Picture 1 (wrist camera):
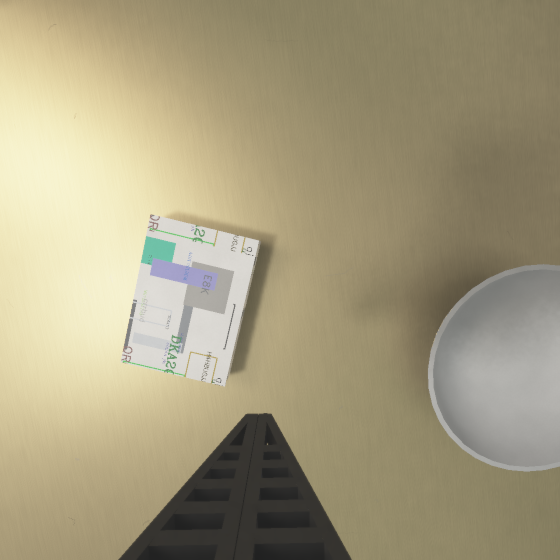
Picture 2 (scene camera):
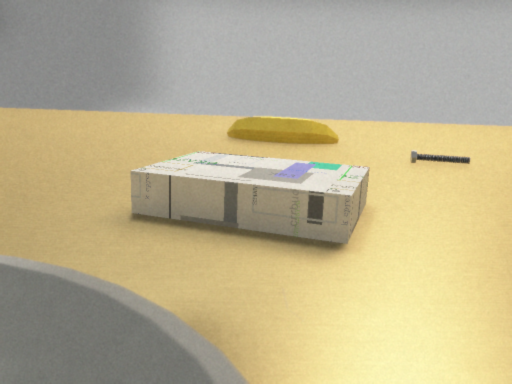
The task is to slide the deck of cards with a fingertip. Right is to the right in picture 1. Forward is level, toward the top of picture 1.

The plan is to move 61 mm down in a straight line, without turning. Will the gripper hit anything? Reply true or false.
false
